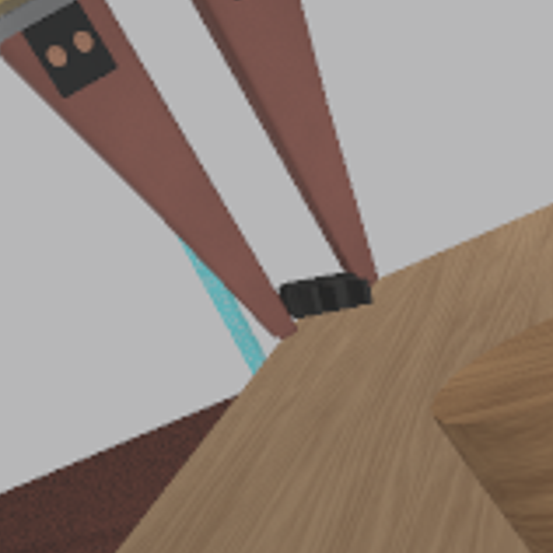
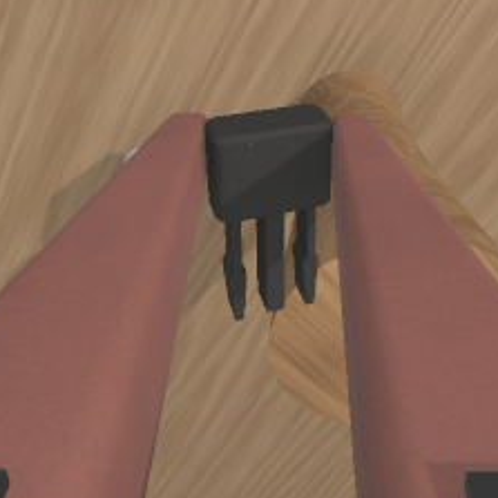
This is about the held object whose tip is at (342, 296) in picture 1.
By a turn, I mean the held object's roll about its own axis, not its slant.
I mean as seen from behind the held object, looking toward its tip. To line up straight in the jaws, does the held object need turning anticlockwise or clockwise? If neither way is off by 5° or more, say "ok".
Clockwise
